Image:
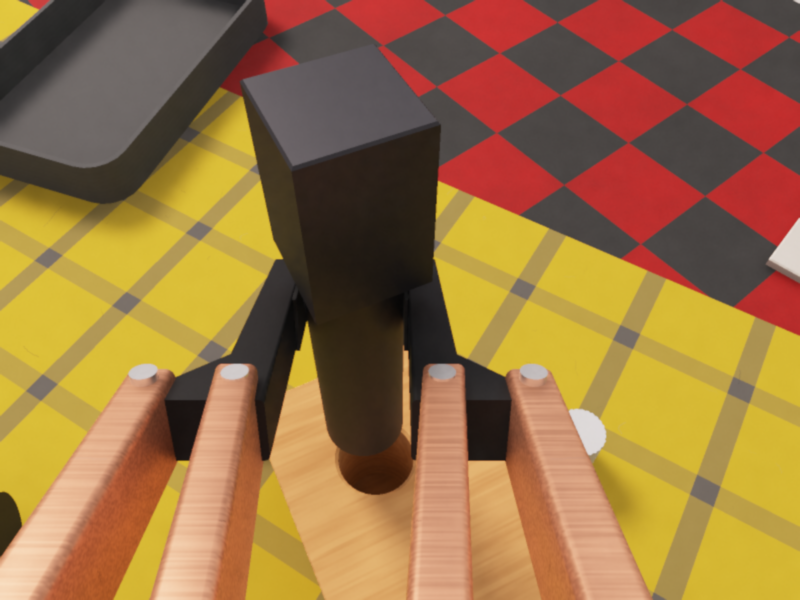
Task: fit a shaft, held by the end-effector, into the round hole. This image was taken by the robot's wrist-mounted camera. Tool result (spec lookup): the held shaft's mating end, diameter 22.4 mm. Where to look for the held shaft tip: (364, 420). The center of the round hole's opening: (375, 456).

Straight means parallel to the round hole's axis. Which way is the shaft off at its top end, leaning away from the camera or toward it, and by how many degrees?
Away from the camera, 3°

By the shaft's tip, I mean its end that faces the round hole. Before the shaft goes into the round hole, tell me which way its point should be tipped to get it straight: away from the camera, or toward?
Away

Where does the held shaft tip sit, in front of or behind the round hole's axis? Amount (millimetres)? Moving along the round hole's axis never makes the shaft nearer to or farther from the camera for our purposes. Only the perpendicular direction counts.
Behind, 5.2 mm

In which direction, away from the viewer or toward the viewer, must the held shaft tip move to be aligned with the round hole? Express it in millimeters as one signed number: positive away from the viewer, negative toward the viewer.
-5.2

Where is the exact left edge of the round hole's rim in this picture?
(338, 459)

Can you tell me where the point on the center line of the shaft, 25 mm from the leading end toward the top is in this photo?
(360, 374)

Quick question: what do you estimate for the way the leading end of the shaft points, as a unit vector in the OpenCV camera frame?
[0.01, 0.62, 0.79]

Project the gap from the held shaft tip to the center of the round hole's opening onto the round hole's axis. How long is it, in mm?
15.3 mm

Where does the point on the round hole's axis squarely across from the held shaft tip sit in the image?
(374, 436)

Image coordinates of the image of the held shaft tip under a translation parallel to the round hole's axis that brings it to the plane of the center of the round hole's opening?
(366, 441)

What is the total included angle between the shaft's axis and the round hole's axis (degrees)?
3°
